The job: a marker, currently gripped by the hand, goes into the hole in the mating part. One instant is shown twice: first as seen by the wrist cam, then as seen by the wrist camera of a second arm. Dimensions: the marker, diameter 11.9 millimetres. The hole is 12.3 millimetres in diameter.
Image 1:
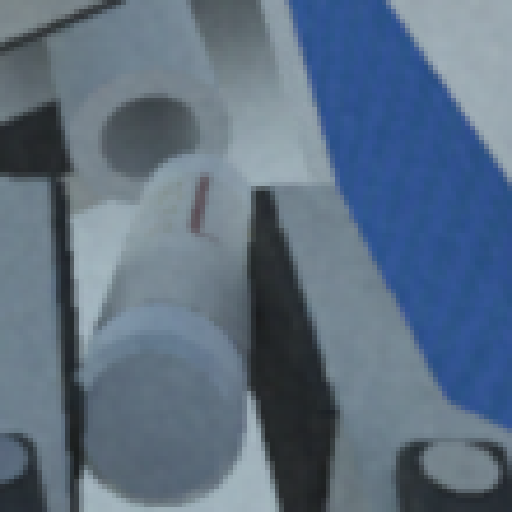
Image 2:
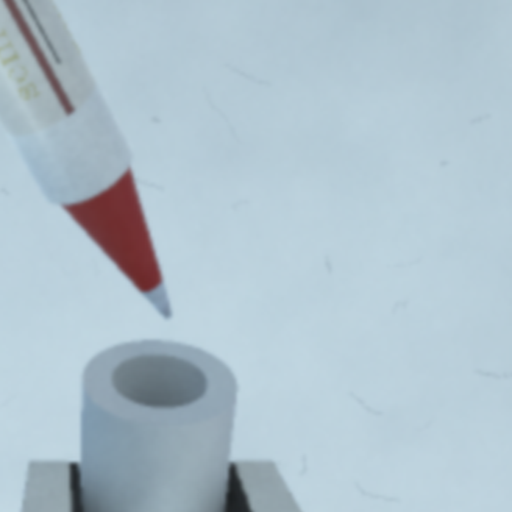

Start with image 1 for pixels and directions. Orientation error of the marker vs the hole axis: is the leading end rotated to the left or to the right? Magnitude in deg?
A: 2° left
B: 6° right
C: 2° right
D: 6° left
B

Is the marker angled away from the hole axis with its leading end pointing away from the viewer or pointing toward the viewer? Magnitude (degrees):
28° away
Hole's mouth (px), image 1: [150, 138]
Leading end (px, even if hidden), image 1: [208, 163]
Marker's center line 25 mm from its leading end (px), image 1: [198, 212]
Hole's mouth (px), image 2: [159, 379]
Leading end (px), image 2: [168, 316]
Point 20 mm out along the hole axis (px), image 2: [168, 239]
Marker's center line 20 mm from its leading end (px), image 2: [102, 198]
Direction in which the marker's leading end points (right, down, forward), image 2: [0.47, 0.73, 0.50]
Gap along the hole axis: 6.1 mm
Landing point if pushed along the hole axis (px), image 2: [166, 356]
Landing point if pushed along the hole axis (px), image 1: [198, 133]
